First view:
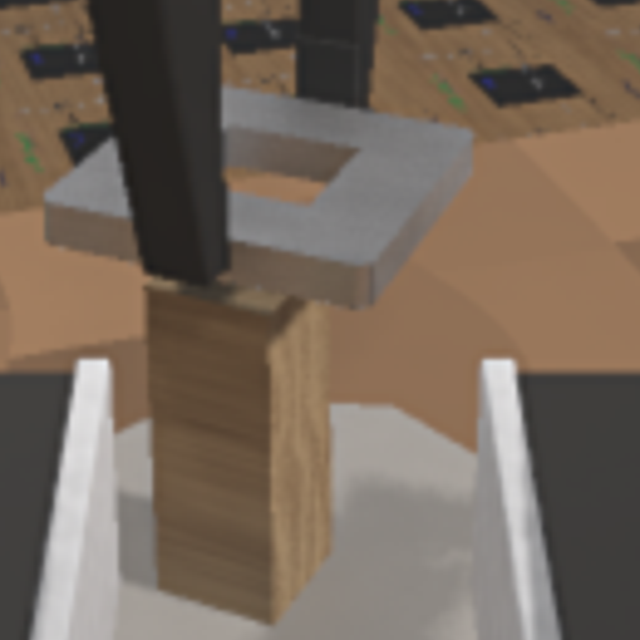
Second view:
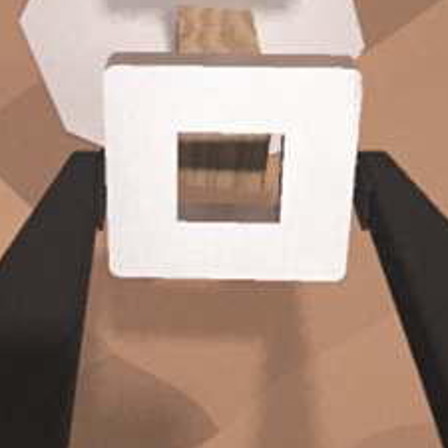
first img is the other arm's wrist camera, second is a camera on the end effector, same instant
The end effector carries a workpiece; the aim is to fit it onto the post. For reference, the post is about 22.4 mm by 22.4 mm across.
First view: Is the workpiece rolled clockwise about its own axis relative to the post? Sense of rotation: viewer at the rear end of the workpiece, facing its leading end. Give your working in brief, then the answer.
Across its leading end, its midline runs from (115, 176) to (425, 237)
Matched to the post, that would run from (122, 171) to (420, 242)
So it's rolled about 5° counterclockwise
So: no
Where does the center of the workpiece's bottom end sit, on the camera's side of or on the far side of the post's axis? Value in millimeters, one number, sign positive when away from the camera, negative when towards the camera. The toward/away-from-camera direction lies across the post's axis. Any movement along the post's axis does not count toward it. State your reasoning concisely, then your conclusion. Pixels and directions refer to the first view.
The first view: leading end at (266, 205), post at (238, 269)
The second view: leading end at (228, 160), post at (222, 148)
Let g be the gap along the axis, d the offset away from the first view's camera, and s the offset to the right in the first view
s ≈ 4.7 mm
In the first view it looks 9.9 mm out along the axis: 0.88 g + 0.48 d = 9.9
In the second view it looks 1.0 mm across the axis (right is positive): -0.96 d - 0.29 s = 1.0
Solving: g = 12.6 mm, d = -2.5 mm
So: -2.5
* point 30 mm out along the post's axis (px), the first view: (234, 99)
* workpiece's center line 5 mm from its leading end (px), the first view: (267, 177)
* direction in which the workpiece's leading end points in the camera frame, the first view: [-0.02, 0.93, 0.36]
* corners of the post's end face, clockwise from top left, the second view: (180, 104), (275, 111), (263, 190), (172, 184)
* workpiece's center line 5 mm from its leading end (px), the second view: (229, 172)
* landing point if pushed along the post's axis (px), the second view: (224, 130)
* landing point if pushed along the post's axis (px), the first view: (267, 275)
